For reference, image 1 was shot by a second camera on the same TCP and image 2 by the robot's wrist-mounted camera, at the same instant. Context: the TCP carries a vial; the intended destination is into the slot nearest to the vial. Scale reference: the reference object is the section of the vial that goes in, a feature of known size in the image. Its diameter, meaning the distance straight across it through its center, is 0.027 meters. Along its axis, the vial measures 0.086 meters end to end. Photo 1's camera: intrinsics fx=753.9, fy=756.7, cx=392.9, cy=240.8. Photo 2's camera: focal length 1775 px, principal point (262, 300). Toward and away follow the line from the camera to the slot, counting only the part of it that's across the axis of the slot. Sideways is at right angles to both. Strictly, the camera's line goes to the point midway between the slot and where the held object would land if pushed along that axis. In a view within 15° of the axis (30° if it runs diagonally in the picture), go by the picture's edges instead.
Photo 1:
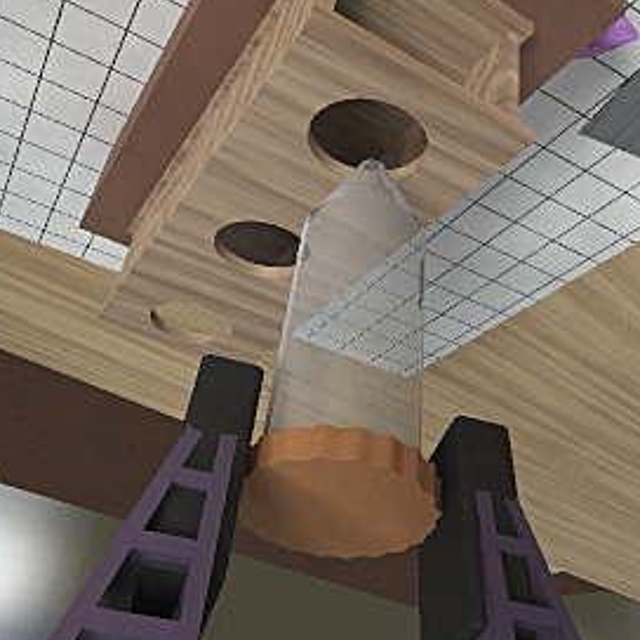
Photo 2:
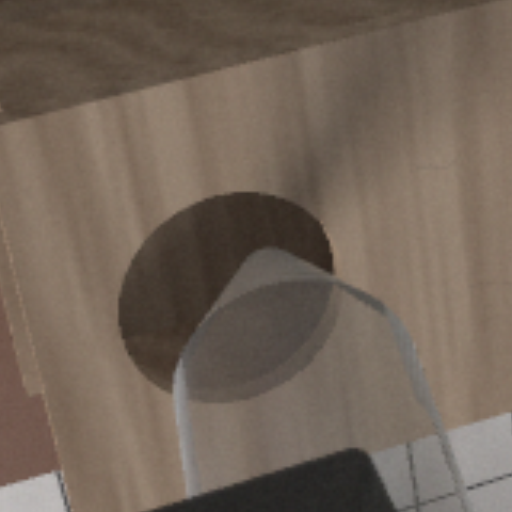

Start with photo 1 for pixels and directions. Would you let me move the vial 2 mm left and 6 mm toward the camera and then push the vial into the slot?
No. Swing the vial's tail end 11° away from the camera, pivoting on its leading end. Then make that move, and slide it straight in.
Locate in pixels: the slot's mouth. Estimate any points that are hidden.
(367, 143)
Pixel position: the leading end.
(371, 170)
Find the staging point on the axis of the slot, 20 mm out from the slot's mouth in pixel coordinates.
(356, 210)
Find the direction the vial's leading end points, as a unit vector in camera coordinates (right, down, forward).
[0.05, -0.70, 0.71]
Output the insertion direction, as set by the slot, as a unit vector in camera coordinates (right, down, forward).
[0.10, -0.81, 0.58]
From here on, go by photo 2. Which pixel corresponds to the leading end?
(268, 272)
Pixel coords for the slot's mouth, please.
(232, 300)
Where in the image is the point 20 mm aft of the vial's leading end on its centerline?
(291, 364)
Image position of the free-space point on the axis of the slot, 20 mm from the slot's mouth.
(281, 377)
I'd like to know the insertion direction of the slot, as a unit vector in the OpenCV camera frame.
[-0.29, -0.43, 0.85]
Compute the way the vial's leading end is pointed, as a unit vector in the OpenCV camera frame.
[-0.12, -0.52, 0.84]
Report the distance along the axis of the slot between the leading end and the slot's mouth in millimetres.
3 mm
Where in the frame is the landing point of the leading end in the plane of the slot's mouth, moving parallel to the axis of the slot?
(260, 260)
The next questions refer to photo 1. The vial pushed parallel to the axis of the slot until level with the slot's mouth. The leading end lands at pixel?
(373, 160)
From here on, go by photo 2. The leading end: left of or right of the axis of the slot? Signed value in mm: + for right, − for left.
+6
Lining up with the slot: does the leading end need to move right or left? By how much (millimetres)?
Left, 6 mm
